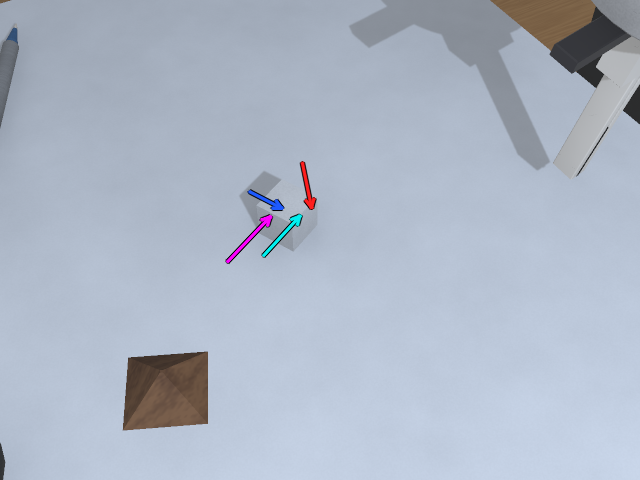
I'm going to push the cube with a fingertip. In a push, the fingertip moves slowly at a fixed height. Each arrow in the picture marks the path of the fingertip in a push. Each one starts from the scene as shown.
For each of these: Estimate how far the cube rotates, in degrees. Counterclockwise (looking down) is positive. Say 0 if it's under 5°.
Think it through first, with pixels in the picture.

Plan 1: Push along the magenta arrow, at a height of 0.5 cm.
Center of mass: [287, 215]
Path: [227, 261] to [270, 216]
Looking along the push, its line passes 1.0 cm left of the center of mass.
Pushing on the left turns it clockwise.
Answer: -27

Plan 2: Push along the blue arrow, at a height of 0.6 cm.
Center of mass: [287, 215]
Path: [249, 191] to [281, 208]
Looking along the push, its line passes 0.5 cm left of the center of mass.
Pushing on the left turns it clockwise.
Answer: -19
